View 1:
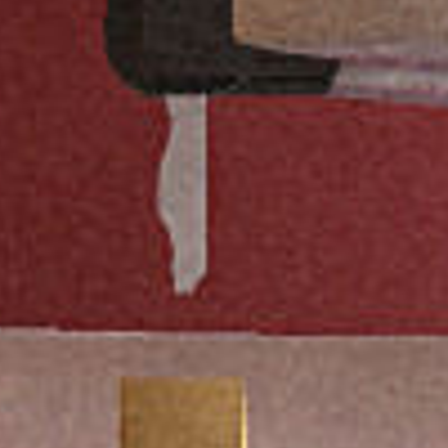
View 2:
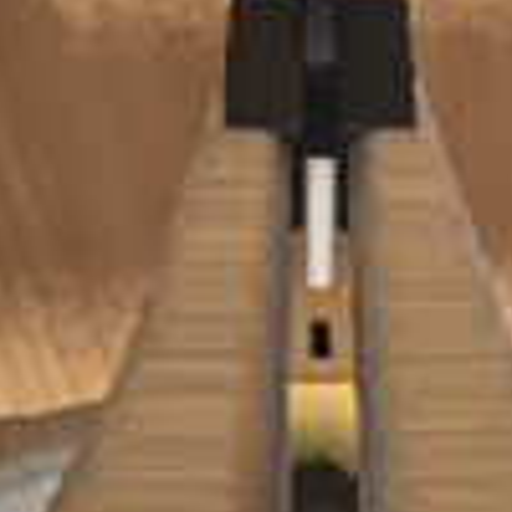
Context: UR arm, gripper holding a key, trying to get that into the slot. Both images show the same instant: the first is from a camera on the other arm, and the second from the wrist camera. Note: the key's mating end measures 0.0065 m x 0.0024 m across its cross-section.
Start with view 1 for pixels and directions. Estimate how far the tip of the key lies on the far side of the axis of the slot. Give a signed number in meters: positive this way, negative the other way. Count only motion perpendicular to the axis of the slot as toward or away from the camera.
0.0000
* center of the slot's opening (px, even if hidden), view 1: (182, 379)
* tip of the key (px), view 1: (181, 291)
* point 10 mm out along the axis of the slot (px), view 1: (181, 303)
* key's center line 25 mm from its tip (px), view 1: (181, 106)
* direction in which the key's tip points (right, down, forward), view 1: [0.01, 0.99, -0.12]
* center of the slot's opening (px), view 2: (320, 340)
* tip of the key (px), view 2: (320, 281)
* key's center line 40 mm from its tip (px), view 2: (319, 36)
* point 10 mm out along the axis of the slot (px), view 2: (320, 289)
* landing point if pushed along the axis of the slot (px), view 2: (320, 340)
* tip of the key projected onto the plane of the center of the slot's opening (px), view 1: (182, 379)
